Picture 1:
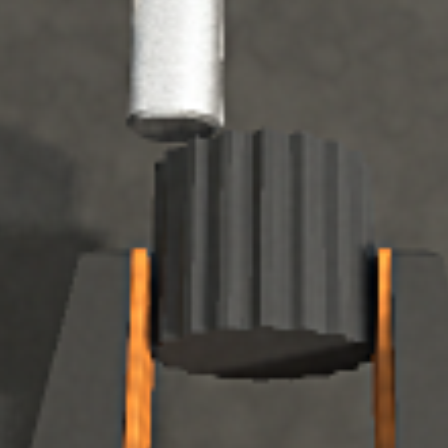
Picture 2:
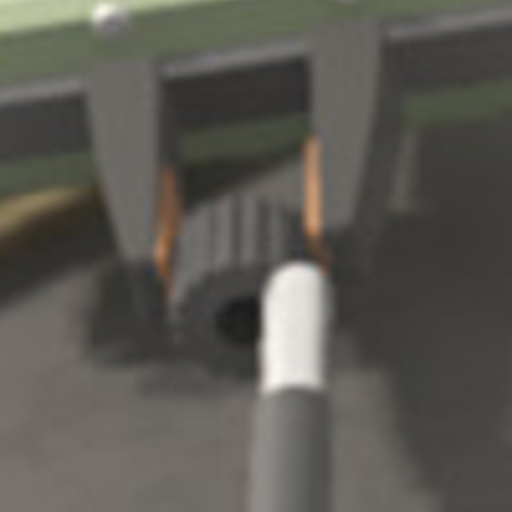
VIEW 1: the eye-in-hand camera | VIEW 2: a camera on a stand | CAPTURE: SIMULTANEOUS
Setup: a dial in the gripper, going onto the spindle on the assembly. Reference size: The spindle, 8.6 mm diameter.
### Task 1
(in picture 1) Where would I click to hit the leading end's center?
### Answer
(263, 172)
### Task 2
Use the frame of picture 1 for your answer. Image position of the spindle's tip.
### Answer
(173, 129)
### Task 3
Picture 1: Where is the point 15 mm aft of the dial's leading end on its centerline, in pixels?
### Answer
(262, 328)
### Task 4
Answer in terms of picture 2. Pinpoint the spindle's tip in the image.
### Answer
(300, 291)
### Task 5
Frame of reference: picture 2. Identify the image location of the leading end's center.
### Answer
(247, 322)
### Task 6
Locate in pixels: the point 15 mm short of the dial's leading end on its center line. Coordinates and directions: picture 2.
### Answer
(247, 263)
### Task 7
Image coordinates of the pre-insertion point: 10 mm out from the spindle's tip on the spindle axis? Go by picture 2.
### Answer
(301, 256)
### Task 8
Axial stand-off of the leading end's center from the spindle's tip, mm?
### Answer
2.4 mm
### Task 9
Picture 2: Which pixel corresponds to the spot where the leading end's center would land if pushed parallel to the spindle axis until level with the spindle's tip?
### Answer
(246, 330)
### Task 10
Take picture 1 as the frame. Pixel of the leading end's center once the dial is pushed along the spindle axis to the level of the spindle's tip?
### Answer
(264, 148)
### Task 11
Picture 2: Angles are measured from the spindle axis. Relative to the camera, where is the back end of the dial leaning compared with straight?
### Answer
Toward the camera
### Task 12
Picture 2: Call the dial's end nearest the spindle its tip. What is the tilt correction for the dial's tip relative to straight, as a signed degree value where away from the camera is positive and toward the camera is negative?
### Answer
-3°
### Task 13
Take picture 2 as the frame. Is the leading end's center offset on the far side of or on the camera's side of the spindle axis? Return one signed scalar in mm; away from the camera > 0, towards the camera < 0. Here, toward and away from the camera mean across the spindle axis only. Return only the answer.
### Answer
6.6
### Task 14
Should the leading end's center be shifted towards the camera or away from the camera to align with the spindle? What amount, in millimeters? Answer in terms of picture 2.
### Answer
towards, 6.6 mm
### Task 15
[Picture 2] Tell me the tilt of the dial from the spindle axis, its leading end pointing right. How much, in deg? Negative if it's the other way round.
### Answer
2
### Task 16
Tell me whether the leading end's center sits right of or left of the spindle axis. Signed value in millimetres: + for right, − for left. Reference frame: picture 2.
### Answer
-6.8
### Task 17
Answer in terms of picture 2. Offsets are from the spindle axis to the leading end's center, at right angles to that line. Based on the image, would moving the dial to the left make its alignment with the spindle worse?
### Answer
Yes
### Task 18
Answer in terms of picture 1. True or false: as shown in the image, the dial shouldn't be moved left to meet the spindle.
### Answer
False
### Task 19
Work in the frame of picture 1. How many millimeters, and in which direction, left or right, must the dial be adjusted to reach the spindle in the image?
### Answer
8.4 mm, left
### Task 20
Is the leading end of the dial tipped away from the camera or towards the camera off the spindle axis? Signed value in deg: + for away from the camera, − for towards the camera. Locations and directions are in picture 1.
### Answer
4
